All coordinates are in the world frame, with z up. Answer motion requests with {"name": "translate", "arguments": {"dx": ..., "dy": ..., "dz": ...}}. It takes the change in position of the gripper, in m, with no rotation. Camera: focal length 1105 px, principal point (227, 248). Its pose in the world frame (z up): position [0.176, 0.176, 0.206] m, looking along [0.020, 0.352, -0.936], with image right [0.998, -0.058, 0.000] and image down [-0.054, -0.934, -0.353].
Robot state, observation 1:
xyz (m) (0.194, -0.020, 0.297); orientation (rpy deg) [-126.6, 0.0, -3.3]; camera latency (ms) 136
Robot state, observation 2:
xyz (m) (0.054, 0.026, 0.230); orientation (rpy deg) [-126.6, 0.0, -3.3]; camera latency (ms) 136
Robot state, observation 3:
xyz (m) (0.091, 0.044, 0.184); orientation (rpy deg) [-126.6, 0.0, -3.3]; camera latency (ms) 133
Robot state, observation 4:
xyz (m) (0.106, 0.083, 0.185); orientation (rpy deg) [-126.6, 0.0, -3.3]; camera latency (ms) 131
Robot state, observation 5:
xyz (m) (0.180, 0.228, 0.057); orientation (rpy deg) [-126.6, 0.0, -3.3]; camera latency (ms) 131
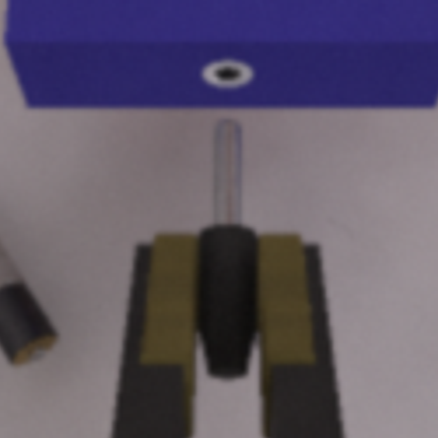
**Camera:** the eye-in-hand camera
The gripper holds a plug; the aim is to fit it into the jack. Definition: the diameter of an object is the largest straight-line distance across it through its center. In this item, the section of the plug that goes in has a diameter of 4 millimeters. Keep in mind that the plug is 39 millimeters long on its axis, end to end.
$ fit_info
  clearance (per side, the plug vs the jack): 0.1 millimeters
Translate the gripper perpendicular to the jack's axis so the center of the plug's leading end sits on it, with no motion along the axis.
{"name": "translate", "arguments": {"dx": 0.000, "dy": 0.000, "dz": 0.000}}
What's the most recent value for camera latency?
131 ms
